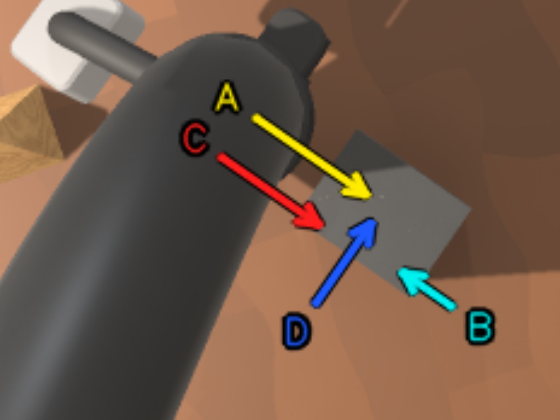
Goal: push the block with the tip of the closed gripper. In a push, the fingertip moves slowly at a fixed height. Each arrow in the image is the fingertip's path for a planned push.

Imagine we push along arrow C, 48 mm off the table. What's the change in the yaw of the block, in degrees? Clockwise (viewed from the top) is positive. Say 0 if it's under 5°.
-11
